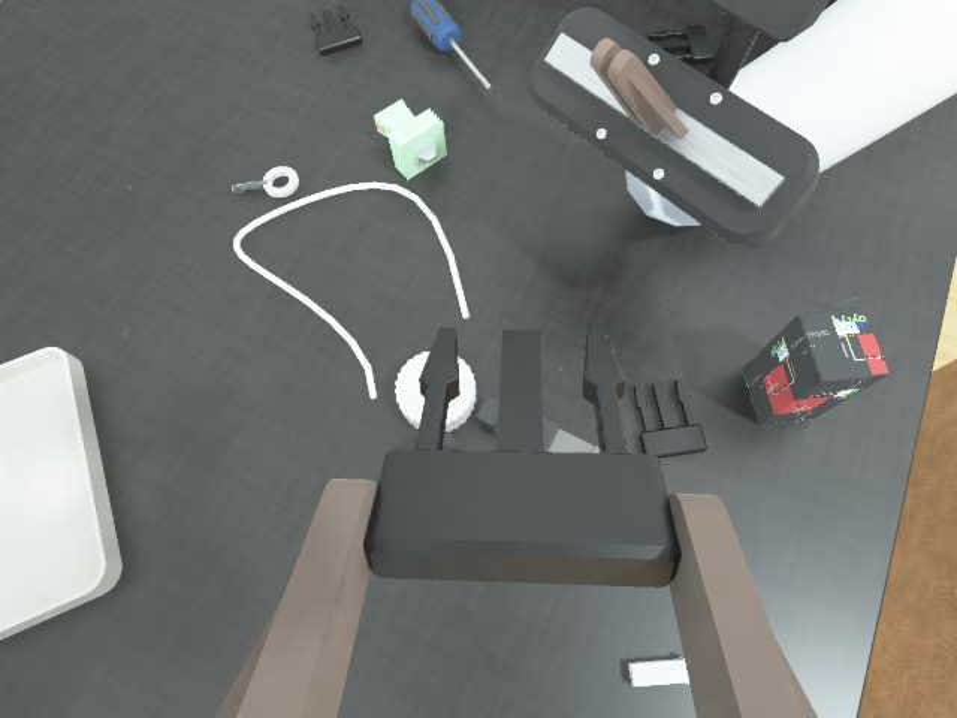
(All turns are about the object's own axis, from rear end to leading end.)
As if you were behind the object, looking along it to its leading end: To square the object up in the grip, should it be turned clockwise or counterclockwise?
clockwise
